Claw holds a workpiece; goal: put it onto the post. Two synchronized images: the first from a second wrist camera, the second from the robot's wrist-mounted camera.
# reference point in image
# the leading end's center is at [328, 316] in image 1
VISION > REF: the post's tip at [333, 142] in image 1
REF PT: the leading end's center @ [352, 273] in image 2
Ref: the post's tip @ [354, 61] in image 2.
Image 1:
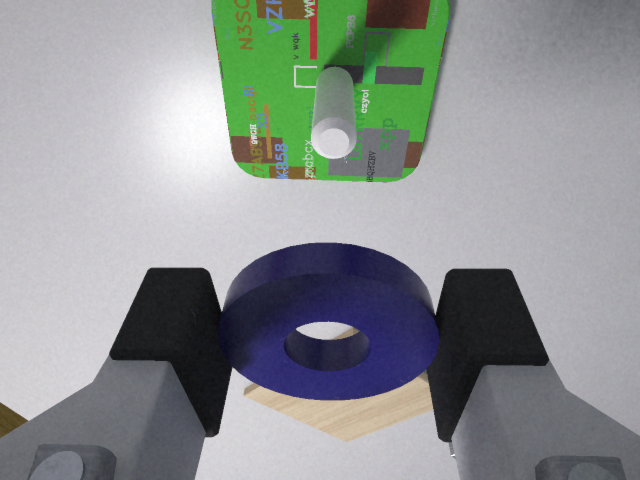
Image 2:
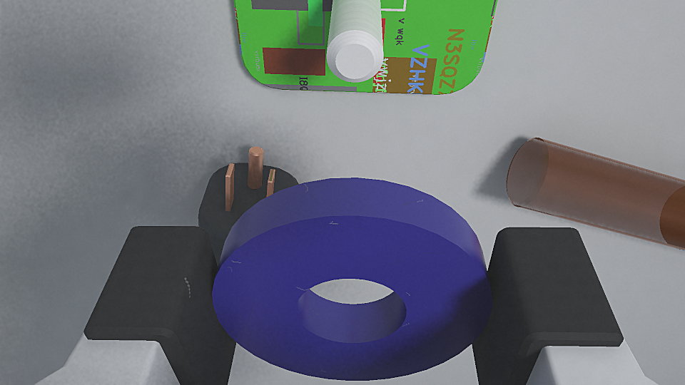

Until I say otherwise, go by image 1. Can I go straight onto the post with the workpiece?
Yes. It's lined up and straight, so slide it straight on.
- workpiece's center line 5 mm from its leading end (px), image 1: [327, 342]
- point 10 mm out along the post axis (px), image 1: [333, 163]
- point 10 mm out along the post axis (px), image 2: [354, 86]
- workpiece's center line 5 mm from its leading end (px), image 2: [351, 306]
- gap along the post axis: 56 mm
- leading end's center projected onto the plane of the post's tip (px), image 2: [356, 62]
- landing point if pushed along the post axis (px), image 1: [331, 142]
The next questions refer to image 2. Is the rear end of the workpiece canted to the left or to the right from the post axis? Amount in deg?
0°
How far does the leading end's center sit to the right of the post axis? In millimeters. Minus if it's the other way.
0
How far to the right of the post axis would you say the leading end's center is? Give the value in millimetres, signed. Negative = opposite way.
0
